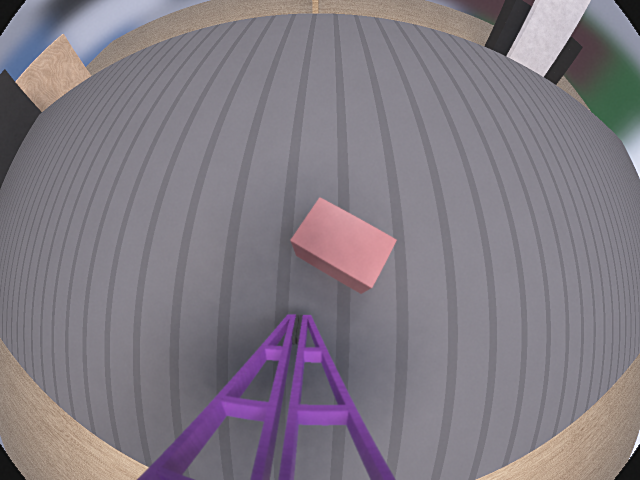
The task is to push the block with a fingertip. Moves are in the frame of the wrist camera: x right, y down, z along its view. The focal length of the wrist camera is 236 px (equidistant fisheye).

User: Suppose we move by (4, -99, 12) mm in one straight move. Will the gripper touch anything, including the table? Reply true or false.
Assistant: true
